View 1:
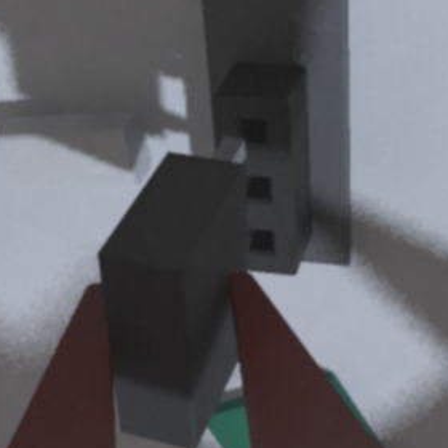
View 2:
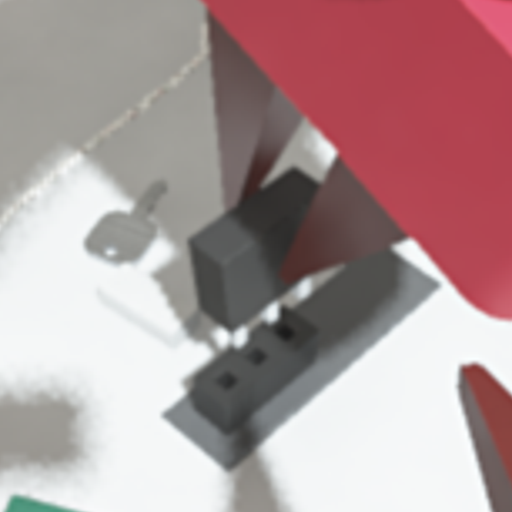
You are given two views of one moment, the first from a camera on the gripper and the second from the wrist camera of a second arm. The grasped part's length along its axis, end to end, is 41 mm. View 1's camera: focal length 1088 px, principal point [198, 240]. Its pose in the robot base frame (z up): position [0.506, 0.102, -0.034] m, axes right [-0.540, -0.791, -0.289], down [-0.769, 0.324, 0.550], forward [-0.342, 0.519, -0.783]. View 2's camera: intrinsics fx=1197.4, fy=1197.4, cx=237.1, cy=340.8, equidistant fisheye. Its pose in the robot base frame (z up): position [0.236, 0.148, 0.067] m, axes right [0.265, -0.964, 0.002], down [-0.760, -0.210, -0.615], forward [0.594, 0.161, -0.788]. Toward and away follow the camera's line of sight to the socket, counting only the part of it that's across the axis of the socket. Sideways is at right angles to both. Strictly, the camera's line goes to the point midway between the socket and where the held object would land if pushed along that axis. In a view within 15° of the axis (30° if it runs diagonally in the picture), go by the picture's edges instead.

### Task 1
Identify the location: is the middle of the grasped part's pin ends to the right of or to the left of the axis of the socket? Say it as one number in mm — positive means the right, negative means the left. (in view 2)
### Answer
+3.3
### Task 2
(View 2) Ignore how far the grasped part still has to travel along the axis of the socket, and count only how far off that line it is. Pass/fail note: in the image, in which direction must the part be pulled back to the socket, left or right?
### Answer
Left
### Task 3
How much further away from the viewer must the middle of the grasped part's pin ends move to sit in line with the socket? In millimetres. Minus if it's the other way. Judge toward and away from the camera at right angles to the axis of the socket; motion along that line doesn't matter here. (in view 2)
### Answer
-3.6
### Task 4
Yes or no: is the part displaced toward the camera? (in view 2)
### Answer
No
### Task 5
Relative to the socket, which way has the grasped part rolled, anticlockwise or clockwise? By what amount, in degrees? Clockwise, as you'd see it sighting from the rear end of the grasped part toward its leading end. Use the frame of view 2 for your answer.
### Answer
Clockwise, 4°
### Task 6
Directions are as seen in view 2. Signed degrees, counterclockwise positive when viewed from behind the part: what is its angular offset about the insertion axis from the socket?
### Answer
-4
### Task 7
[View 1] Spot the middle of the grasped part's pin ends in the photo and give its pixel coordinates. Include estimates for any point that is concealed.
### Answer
[236, 203]
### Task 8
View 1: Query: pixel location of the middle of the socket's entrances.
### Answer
[256, 189]
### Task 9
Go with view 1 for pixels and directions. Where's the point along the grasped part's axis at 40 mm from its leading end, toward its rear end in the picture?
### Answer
[151, 353]
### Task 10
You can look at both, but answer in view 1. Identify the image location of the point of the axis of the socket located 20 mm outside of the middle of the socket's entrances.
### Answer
[227, 248]
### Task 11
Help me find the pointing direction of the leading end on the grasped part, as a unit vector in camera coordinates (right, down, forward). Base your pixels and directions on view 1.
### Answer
[0.35, -0.59, 0.73]
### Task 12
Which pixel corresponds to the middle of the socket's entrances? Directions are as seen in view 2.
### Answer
[256, 354]
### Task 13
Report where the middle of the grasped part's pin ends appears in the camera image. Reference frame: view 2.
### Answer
[269, 316]
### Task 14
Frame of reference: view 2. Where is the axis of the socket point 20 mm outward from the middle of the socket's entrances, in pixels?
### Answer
[257, 309]
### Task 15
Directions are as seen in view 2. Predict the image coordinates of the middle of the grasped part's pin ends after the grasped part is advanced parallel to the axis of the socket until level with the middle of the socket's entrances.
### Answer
[268, 344]
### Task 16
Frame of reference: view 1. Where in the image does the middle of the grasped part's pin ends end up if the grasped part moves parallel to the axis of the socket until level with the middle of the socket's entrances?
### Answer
[254, 167]
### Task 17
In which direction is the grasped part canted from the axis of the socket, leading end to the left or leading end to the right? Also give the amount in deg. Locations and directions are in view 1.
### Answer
Right, 2°
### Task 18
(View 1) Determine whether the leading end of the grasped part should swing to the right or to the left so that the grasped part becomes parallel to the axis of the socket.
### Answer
Left
